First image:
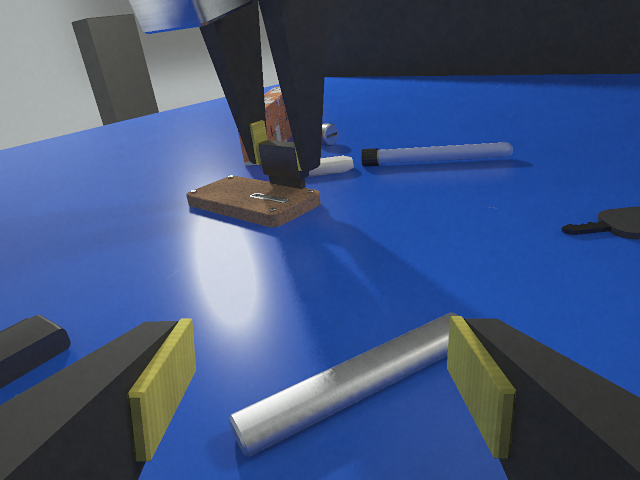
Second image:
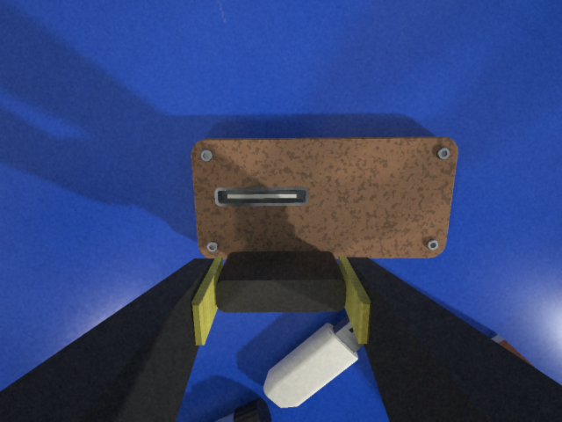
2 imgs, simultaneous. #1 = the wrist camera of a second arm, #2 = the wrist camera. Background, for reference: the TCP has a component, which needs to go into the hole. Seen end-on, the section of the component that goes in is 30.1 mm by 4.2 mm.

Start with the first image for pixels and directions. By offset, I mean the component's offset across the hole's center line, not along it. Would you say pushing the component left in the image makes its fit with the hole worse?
No
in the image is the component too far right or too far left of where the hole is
too far right
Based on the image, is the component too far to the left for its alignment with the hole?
No
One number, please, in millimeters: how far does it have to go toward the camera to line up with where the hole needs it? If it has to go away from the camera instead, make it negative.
+19.3 mm
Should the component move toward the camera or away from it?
toward
